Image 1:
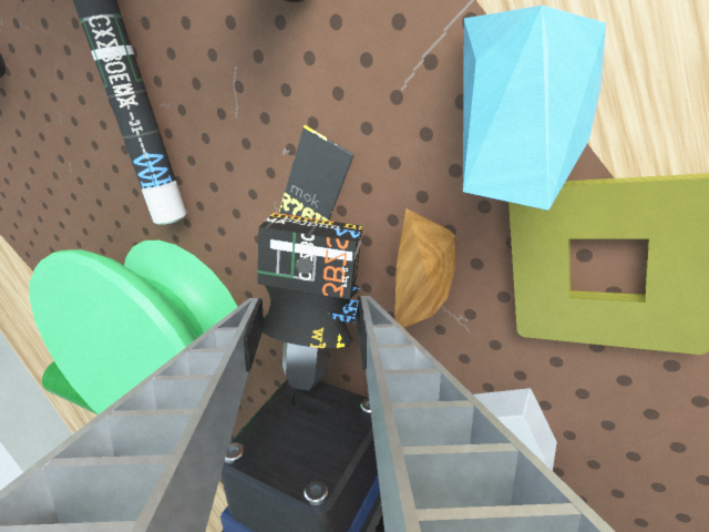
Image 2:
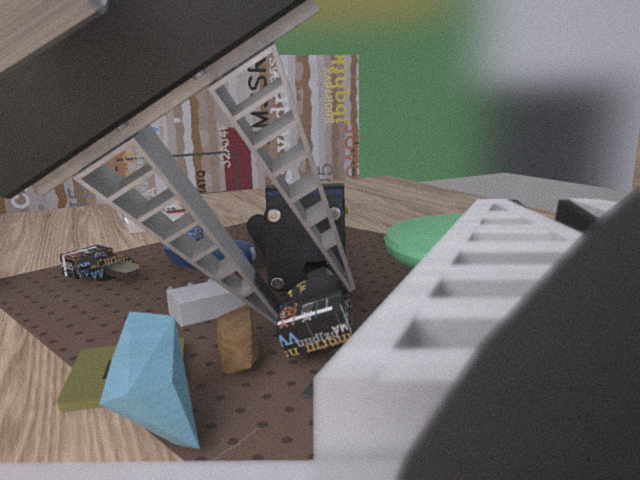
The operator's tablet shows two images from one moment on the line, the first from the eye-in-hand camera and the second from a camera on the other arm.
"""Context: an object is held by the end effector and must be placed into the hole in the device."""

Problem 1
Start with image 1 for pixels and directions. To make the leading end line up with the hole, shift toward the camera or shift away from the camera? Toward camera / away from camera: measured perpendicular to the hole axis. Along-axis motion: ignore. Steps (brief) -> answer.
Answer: Image 1: leading end at [301, 385], hole at [308, 404]
Image 2: leading end at [320, 271], hole at [316, 267]
Let g be the gap along the axis, d the offset away from image 1's camera, and s the offset to the right in image 1
s ≈ -1.8 mm
In image 1 it looks 6.5 mm out along the axis: 0.7 g + 0.72 d + 0.01 s = 6.5
In image 2 it looks 2.1 mm across the axis (right is positive): 0.6 d - 0.8 s = 2.1
Solving: g = 8.2 mm, d = 1.1 mm
Answer: Toward
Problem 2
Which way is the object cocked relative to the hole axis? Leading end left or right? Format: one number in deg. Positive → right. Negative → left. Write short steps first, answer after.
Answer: Leading end at [301, 385]
50 mm back along its center line: [310, 253]
If it were straight, that would be at [289, 259]
The difference has a component of 21.4 px right
At about 3.37 px/mm, that's 21.4 / 3.37 = 6.4 mm
Its tail end leans asin(6.4 / 50) = 7° that way, so its leading end points left
Answer: -7
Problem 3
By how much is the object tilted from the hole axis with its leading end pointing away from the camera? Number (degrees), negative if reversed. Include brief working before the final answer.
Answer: If it were straight, the object would be seen about 46° from end-on
It's seen about 51° from end-on
Its tail end leans 51 - 46 = 5° away from the camera, so its leading end points toward the camera
Answer: -5
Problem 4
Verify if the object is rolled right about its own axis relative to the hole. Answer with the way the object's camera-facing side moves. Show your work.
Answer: Across its leading end, its midline runs from [288, 383] to [314, 388]
Matched to the hole, that would run from [290, 381] to [312, 390]
So it's rolled about 18° right
Answer: Yes
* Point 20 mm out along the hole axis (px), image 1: [304, 361]
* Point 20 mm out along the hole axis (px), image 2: [316, 279]
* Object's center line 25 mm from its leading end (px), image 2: [317, 295]
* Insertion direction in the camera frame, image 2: [0.00, -0.26, 0.96]
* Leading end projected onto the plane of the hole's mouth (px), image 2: [320, 266]
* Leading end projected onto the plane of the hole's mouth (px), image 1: [302, 402]
